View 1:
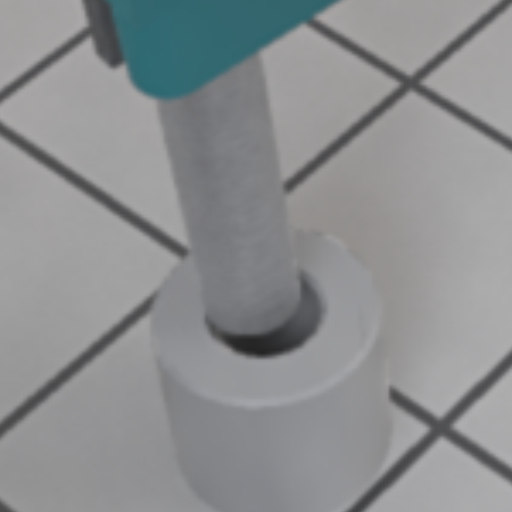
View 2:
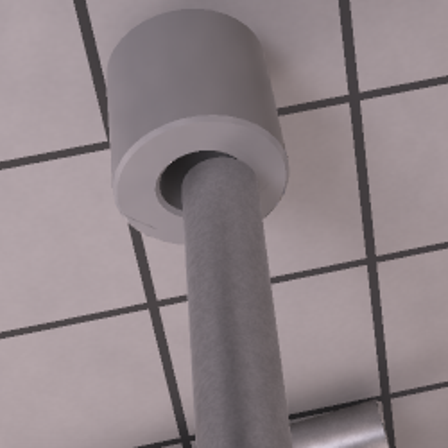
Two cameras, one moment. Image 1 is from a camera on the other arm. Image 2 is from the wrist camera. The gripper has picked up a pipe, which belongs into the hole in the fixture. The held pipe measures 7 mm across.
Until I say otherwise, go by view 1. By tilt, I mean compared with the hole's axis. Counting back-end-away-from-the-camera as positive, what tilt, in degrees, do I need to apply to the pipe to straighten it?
4 degrees

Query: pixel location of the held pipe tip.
(251, 293)

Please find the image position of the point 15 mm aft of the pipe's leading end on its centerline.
(226, 168)

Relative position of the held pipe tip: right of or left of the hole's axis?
left

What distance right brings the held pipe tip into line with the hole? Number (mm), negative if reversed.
0.8

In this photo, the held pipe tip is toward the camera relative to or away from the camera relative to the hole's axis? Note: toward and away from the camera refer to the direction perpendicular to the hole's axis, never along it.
away

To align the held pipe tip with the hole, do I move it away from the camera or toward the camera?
toward

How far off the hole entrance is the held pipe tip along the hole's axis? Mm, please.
0.4 mm

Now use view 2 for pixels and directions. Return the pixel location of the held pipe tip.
(219, 186)

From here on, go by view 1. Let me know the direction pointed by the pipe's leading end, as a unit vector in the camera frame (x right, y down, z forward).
[-0.05, 0.60, 0.80]

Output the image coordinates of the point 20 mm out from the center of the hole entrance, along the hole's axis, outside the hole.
(238, 120)

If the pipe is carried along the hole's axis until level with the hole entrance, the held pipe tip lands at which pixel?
(252, 297)

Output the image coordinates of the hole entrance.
(266, 310)

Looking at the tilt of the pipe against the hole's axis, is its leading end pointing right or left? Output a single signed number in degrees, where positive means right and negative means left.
1

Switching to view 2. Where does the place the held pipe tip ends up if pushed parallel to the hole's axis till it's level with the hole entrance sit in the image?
(219, 183)

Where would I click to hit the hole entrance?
(202, 185)

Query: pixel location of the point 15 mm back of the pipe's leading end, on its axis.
(232, 318)

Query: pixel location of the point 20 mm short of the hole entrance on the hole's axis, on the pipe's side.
(229, 377)

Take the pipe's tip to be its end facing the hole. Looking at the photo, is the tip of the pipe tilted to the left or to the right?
To the right.
